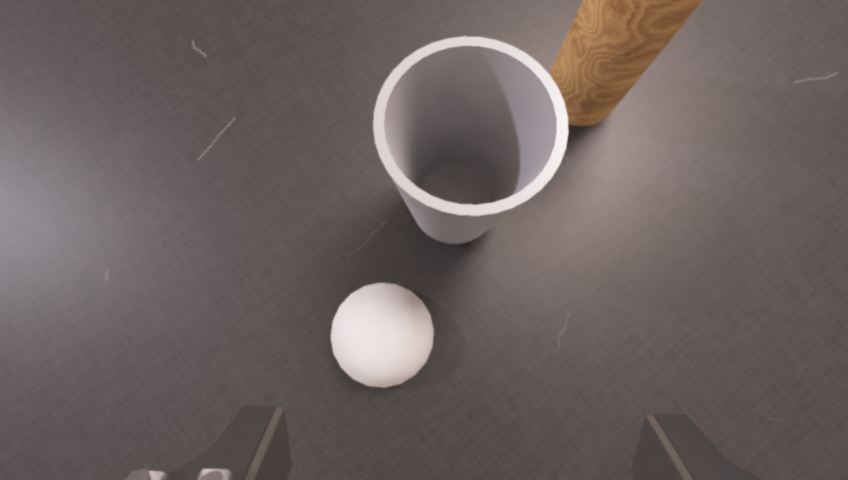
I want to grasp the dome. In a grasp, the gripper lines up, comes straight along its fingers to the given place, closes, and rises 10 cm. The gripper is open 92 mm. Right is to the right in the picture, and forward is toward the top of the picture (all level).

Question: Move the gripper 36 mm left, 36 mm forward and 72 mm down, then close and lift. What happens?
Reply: It slips out of the fingers as they lift.

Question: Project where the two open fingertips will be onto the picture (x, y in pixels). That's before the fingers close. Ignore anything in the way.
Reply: (261, 314) and (470, 318)
